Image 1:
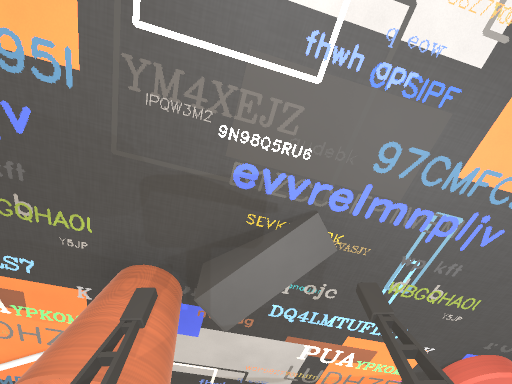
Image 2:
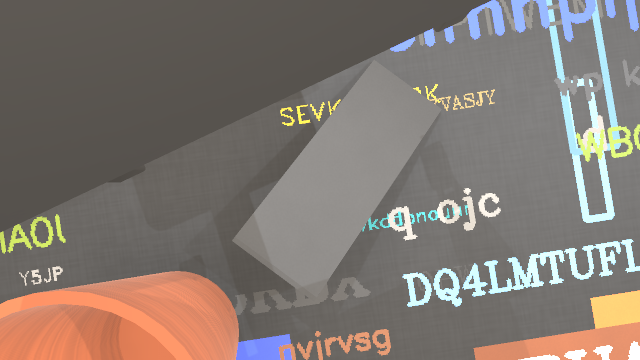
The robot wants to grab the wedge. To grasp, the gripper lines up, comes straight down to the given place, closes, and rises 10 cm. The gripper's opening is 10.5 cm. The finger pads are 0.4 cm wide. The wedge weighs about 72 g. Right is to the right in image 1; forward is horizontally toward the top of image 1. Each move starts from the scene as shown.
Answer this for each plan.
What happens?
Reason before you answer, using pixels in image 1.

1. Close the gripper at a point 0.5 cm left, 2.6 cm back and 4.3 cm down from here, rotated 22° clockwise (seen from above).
Open fingertips: [178, 248] and [312, 287]
Their height above the table: 1.9 cm
Way in: clear.
The fingers overlap it by 0.8 cm from their tips.
They meet a corner or a slope.
That's too steep for friction to hold.
Answer: It slips out of the fingers as they lift.

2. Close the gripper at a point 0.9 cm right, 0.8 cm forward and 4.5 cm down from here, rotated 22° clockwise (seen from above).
Open fingertips: [194, 204] and [337, 250]
Their height above the table: 1.7 cm
Way in: clear.
Between the pads: nothing. They close 0.6 cm short of it.
Answer: The fingers miss it, and close on air.

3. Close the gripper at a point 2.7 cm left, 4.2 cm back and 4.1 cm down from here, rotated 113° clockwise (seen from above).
Open fingertips: [200, 329] and [245, 233]
Their height above the table: 2.1 cm
Way in: clear.
The fingers overlap it by 1.5 cm from their tips.
They meet a corner or a slope.
That's too steep for friction to hold.
Answer: It slips out as the fingers close.
